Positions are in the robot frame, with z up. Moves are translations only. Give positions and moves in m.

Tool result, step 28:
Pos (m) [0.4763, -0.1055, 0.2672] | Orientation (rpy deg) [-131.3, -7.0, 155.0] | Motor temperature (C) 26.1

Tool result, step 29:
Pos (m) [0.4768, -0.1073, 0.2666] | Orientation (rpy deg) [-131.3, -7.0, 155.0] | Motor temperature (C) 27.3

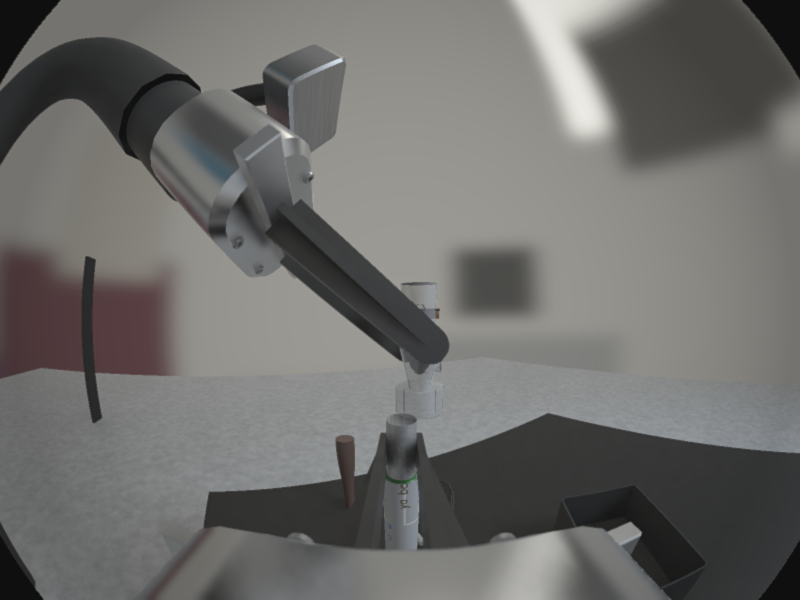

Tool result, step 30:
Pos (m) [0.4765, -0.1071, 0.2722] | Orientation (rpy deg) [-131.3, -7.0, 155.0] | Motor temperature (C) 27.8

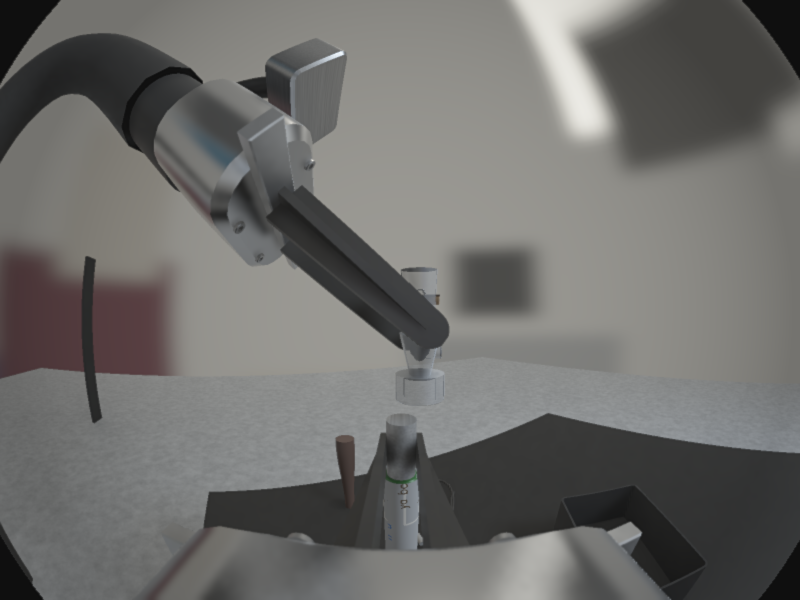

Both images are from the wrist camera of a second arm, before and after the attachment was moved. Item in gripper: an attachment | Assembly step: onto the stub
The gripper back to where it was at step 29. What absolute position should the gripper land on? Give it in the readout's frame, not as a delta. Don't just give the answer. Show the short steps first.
Now at [0.4765, -0.1071, 0.2722]
Move by [0.0003, -0.0002, -0.0056]
x: 0.4765 + 0.0003 = 0.4768
y: -0.1071 - 0.0002 = -0.1073
z: 0.2722 - 0.0056 = 0.2666
=> [0.4768, -0.1073, 0.2666]
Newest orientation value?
[-131.3, -7.0, 155.0]
